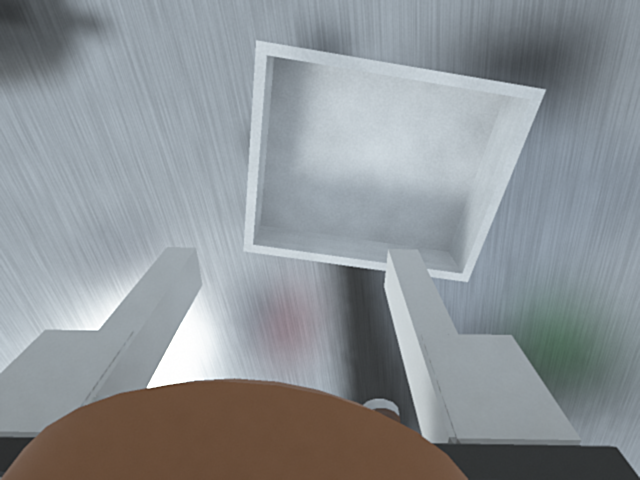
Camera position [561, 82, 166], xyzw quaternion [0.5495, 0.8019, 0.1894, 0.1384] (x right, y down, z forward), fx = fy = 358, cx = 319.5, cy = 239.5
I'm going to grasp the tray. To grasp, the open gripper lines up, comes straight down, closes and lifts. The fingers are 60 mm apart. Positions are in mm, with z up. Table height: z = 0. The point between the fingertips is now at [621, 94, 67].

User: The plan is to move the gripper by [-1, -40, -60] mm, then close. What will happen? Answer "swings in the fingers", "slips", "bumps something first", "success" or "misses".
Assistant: success

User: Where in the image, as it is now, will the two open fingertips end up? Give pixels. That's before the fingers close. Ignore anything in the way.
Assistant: [156, 166] and [287, 167]
